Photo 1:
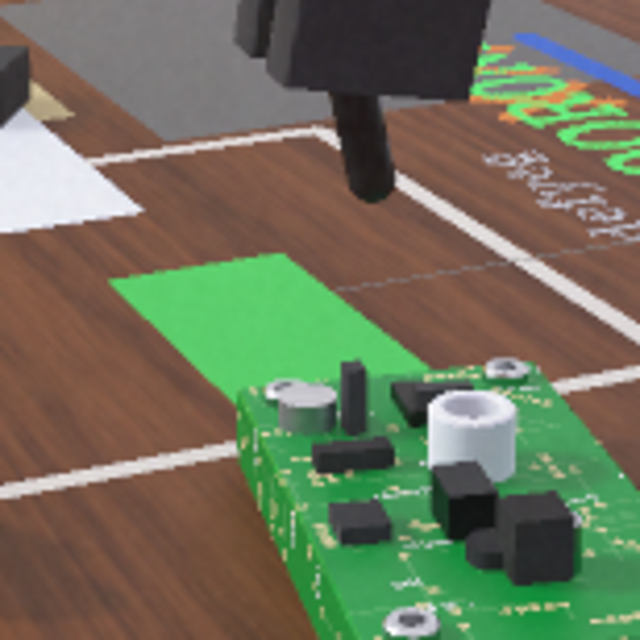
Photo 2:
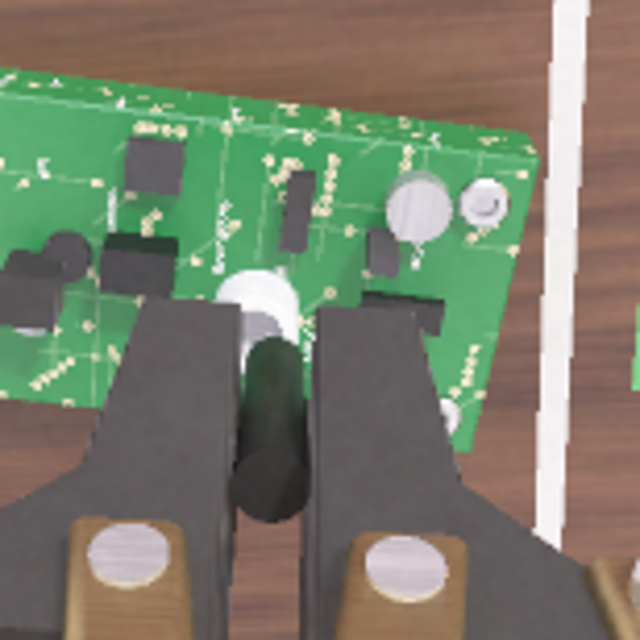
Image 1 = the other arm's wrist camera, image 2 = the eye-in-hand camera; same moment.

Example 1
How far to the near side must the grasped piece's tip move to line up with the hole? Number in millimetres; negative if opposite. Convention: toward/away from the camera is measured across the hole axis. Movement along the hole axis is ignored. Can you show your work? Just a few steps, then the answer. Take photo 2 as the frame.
Photo 2: tip at [274, 357], hole at [253, 337]
Photo 1: tip at [376, 201], hole at [472, 405]
Let g be the gap along the axis, d the offset away from photo 2's camera, and s the offset to the right in photo 2
s ≈ 2.4 mm
In photo 2 it looks 1.7 mm out along the axis: 0.45 g + 0.89 d - 0.02 s = 1.7
In photo 1 it looks 23.0 mm out along the axis: 0.92 g + 0.13 d + 0.38 s = 23.0
Solving: g = 25.6 mm, d = -11.0 mm
Final answer: -11.0
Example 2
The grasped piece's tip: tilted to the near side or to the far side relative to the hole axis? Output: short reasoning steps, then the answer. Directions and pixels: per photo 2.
Tip at [274, 357]
30 mm back along its center line: [271, 476]
If it were straight, that would be at [265, 547]
The difference has a component of 67.0 px to the near side
At about 11.46 px/mm, that's 67.0 / 11.46 = 5.8 mm
Its back end leans asin(5.8 / 30) = 11° that way, so its tip points to the far side
Final answer: Far side
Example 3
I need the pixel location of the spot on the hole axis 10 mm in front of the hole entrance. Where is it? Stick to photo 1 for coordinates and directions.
[473, 326]
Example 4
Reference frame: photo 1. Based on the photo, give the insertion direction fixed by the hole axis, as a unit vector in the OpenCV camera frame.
[0.03, 0.94, 0.33]
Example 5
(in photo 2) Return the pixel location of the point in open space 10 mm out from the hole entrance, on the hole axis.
[249, 378]
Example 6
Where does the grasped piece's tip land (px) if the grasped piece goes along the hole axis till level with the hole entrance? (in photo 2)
[280, 251]
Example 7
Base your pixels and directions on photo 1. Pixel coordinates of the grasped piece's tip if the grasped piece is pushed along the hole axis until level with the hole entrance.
[377, 409]
